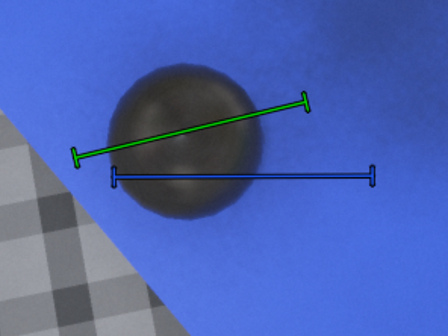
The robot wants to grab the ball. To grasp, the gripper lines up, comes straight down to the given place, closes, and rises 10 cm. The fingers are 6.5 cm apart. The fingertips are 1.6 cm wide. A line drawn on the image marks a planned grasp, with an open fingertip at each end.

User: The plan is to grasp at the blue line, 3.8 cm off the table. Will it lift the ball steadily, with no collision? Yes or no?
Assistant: No
